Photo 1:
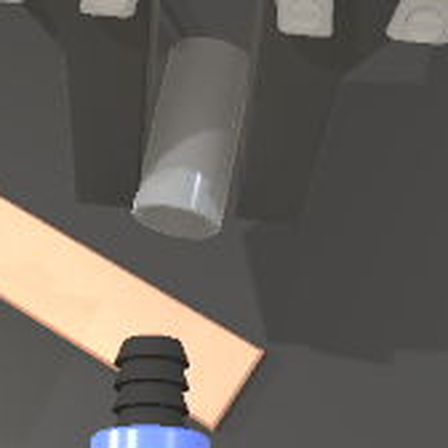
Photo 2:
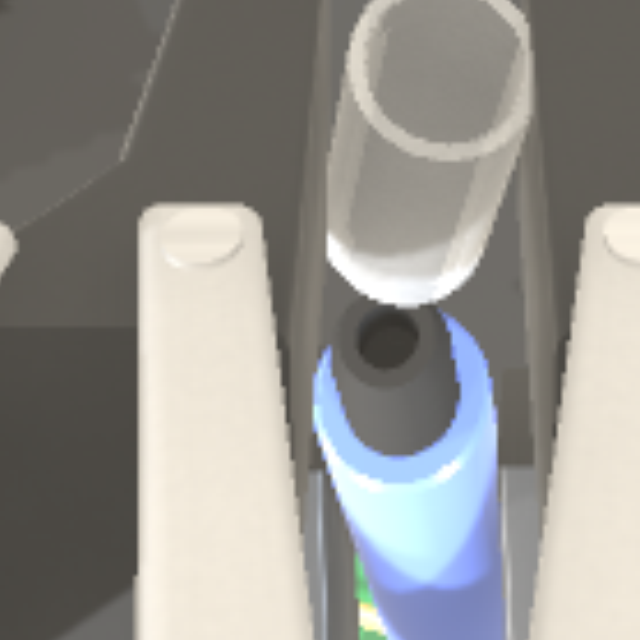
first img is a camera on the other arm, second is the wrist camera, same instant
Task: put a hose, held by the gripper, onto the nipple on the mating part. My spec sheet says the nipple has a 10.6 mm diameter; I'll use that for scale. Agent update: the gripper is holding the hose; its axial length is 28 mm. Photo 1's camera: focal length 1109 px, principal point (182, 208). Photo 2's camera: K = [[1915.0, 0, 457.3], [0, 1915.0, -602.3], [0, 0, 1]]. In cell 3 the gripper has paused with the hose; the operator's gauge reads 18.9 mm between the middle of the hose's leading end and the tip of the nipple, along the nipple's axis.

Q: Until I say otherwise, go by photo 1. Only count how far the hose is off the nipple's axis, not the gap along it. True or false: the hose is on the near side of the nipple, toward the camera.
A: False
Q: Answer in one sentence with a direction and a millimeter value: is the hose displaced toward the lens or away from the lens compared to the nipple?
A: It is displaced 1.8 mm away from the lens.
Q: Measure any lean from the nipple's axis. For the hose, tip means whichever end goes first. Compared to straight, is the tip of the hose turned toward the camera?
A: No
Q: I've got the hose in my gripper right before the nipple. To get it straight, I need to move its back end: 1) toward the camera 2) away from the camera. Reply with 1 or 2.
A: 2
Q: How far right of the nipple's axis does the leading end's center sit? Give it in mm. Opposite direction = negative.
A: 3.0
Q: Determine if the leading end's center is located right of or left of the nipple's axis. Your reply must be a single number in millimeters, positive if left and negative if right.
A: -3.0
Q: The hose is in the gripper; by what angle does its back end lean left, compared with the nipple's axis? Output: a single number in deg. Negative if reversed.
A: -11
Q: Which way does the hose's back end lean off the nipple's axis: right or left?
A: right
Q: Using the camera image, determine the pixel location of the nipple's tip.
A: (152, 342)
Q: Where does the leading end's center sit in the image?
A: (175, 222)
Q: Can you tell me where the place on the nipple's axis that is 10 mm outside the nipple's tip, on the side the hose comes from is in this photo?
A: (153, 275)
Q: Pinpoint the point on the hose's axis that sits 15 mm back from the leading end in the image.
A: (195, 131)
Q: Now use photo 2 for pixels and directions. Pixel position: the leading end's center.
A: (403, 218)
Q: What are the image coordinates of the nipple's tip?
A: (387, 336)
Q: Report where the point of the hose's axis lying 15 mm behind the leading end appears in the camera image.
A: (424, 139)
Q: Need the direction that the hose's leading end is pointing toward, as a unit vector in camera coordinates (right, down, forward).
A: [-0.12, 0.69, 0.72]
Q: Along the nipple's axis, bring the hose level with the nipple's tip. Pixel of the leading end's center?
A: (423, 313)
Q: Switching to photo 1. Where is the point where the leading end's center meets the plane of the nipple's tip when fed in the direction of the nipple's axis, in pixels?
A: (173, 347)
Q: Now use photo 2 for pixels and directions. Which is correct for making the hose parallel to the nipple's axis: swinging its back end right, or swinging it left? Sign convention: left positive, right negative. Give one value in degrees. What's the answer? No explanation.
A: 10
